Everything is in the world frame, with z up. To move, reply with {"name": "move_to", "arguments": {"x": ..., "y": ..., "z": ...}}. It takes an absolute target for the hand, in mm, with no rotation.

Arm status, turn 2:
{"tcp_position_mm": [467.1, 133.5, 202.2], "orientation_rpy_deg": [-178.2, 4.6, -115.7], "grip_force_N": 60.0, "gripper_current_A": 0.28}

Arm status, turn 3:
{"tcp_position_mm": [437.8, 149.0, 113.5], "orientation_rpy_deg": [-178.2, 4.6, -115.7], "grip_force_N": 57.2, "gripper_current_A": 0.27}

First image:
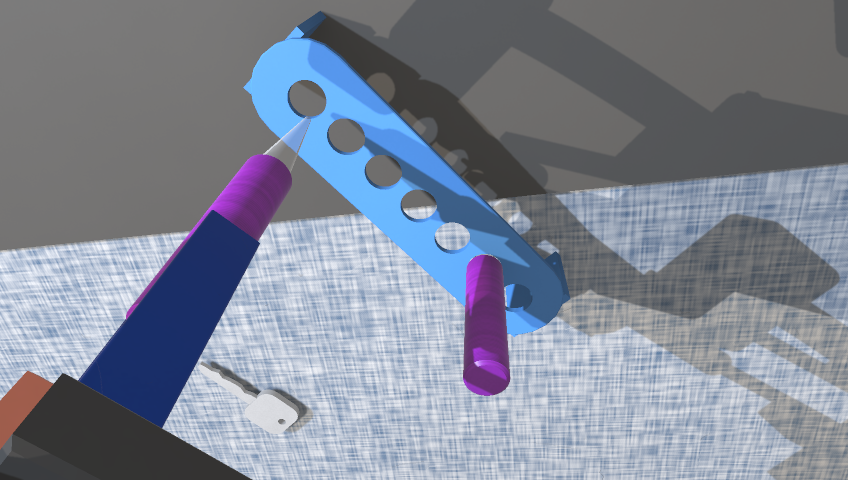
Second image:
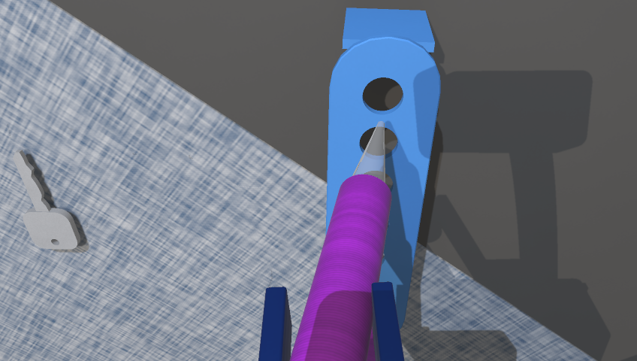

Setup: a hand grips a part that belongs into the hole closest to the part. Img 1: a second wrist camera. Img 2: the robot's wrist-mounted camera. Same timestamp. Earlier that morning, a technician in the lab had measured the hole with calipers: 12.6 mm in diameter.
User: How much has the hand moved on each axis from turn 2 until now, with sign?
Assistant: [-29.3, 15.5, -88.7]
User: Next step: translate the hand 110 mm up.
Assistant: {"name": "move_to", "arguments": {"x": 437.8, "y": 149.0, "z": 223.5}}
